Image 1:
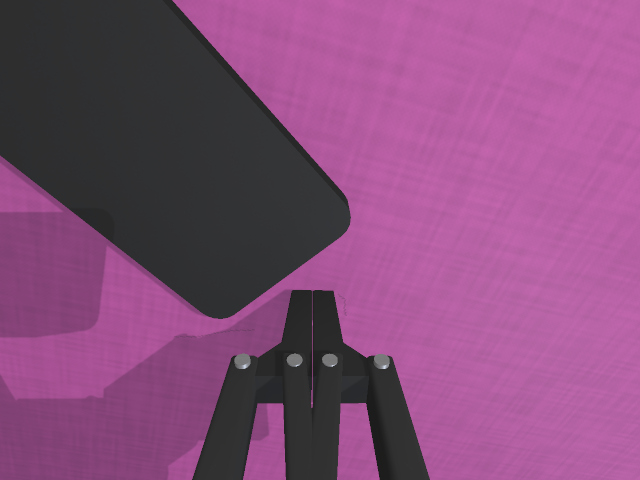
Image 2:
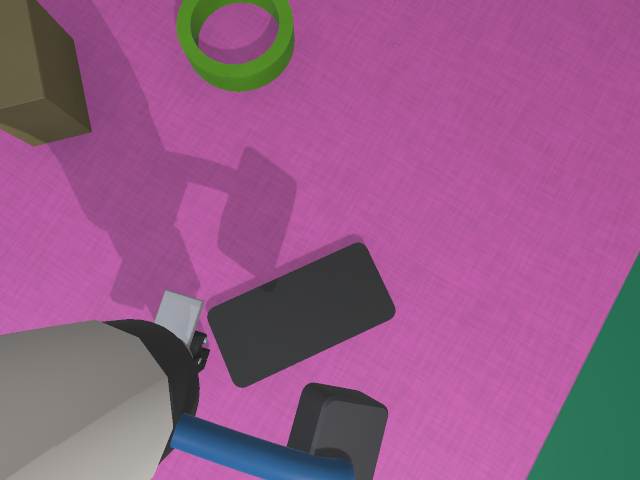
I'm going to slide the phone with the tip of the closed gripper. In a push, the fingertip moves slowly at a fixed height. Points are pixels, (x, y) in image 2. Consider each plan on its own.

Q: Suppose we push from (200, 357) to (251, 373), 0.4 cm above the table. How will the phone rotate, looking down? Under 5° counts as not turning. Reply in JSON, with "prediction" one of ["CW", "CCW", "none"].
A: {"prediction": "CCW"}

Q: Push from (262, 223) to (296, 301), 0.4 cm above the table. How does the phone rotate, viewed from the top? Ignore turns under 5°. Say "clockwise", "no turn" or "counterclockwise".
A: no turn

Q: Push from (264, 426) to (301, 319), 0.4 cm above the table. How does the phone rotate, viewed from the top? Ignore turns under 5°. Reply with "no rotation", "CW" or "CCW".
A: CW

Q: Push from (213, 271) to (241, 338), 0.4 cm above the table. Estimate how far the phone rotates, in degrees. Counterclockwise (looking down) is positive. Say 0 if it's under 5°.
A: 24

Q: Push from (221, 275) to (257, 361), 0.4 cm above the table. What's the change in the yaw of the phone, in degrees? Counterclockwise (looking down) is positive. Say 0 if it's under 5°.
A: 37

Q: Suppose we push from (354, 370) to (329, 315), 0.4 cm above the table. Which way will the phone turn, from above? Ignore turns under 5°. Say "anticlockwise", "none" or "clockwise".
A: anticlockwise

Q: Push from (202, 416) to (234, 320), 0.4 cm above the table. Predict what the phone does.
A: It slides, and turns clockwise by about 20° (seen from above).

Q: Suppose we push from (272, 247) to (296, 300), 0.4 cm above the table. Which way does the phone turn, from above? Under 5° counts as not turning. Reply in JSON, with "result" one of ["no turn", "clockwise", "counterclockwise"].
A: {"result": "no turn"}

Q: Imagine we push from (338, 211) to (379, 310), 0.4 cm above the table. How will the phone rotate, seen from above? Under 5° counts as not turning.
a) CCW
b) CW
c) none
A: b

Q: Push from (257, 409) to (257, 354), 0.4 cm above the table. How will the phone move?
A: It slides, and turns clockwise by about 15° (seen from above).

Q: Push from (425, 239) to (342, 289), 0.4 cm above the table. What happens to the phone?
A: It slides along with almost no turn.

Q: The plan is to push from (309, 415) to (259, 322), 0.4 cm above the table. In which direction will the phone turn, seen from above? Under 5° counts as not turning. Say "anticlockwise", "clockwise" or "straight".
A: clockwise

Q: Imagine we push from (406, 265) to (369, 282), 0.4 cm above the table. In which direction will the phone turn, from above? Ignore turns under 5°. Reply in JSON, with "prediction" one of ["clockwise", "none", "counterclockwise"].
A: {"prediction": "none"}

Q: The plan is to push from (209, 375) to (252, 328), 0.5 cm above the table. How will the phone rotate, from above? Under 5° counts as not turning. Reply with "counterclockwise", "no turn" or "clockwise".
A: clockwise

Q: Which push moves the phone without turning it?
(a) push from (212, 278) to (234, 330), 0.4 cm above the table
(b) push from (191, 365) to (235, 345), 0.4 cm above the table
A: (b)
